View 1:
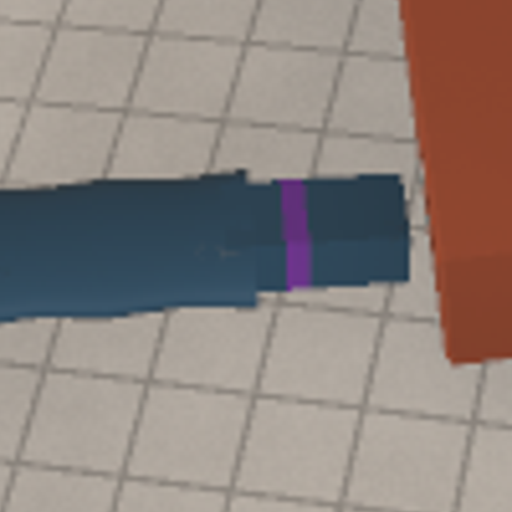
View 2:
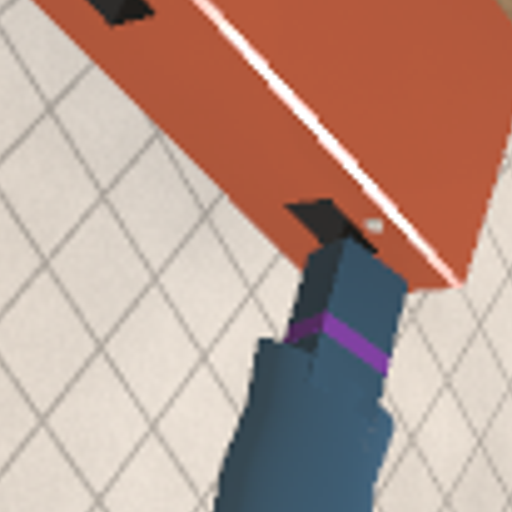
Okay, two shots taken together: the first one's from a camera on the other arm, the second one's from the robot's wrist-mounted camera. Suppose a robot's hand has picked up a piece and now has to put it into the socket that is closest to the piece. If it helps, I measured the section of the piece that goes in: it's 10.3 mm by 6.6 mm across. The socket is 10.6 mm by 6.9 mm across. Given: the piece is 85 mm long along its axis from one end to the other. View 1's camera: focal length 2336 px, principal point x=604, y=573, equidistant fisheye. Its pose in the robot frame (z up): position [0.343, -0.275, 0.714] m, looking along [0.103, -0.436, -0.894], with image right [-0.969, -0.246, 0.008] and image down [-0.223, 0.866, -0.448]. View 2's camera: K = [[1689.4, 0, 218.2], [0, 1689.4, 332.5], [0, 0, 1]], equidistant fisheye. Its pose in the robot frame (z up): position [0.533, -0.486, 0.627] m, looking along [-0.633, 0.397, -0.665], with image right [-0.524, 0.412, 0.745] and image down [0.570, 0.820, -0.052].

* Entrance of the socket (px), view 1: x=426, y=203
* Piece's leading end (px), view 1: x=405, y=227
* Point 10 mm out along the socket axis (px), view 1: x=334, y=214
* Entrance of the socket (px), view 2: x=331, y=228
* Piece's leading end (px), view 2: x=359, y=266
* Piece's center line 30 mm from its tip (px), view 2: x=299, y=494
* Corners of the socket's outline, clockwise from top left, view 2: x=283, y=204, x=330, y=198, x=379, y=252, x=333, y=256
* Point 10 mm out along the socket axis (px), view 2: x=305, y=300
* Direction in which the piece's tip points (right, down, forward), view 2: [0.25, -0.83, 0.50]
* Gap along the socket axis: 2.5 mm
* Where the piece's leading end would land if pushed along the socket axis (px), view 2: x=365, y=248
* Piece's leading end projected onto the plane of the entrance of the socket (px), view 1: x=429, y=224

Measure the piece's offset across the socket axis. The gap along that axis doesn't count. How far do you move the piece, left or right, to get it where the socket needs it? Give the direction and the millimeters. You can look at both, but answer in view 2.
4.4 mm left

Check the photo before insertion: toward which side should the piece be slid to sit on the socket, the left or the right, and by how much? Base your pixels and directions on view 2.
The left, 4.4 mm

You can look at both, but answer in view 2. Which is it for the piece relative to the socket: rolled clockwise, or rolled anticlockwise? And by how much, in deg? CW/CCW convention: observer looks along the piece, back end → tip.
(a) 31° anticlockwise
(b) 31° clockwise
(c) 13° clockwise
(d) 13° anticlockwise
d

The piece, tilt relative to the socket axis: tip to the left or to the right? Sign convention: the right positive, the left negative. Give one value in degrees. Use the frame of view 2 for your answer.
-4

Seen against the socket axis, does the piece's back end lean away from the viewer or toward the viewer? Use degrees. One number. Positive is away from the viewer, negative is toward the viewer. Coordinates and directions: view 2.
-4

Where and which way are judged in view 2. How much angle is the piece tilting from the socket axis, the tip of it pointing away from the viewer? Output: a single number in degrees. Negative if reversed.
4

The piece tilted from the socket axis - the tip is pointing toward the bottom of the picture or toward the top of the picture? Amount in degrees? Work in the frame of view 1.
Down, 4°
